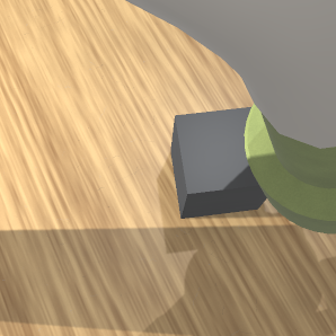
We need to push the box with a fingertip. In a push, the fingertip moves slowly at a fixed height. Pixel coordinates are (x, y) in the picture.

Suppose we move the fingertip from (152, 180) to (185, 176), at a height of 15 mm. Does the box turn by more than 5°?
No.

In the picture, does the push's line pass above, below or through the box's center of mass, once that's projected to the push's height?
Through it

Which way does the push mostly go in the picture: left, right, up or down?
right
